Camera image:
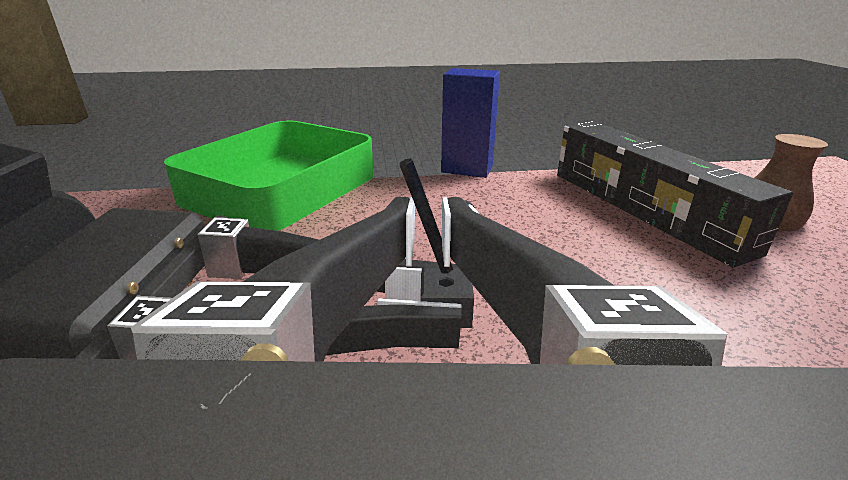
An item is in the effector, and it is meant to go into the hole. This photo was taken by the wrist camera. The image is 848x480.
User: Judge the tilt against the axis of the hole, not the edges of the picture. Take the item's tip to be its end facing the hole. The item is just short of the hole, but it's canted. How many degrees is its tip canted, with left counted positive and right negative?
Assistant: -19°
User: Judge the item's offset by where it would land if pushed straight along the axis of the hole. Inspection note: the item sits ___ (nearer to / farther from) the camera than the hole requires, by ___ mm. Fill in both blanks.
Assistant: Nearer to, 4 mm
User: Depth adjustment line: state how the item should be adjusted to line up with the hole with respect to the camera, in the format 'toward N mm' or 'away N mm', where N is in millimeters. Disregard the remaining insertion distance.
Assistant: away 4 mm
